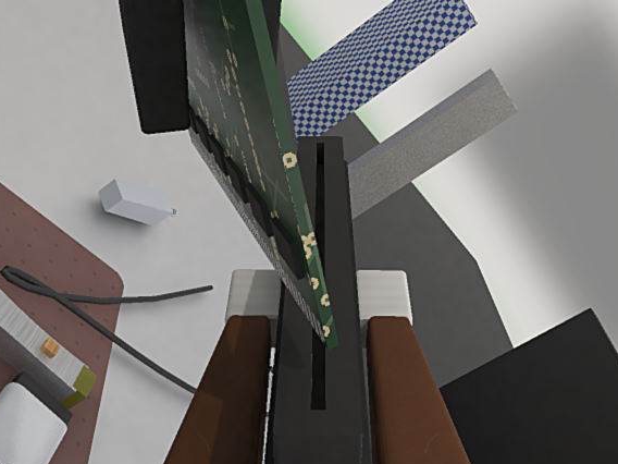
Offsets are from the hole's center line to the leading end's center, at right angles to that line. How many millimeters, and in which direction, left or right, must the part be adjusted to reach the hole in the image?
14.7 mm, right

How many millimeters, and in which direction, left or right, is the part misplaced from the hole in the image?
14.7 mm, left

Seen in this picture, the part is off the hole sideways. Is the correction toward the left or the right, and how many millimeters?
Toward the right, 14.7 mm

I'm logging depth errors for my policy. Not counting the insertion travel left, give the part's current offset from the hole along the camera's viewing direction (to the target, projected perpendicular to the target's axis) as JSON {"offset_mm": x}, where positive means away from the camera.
{"offset_mm": 2.8}

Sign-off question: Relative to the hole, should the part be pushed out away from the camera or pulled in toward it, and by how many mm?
In toward the camera, 2.8 mm

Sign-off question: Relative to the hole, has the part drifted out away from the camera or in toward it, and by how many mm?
Out away from the camera, 2.8 mm

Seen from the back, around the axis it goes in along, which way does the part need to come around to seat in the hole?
Clockwise

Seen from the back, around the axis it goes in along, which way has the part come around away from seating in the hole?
Counterclockwise

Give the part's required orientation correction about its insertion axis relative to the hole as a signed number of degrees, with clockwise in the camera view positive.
20°

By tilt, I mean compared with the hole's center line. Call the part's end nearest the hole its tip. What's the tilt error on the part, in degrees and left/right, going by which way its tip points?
11° right

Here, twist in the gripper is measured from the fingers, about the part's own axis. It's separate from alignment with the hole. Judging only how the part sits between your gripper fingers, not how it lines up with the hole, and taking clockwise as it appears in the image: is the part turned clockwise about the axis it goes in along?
No

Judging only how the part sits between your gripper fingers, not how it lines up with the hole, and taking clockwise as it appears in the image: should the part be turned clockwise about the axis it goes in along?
Yes

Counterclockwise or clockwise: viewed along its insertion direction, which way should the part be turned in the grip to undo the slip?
It should be turned clockwise in the grip.
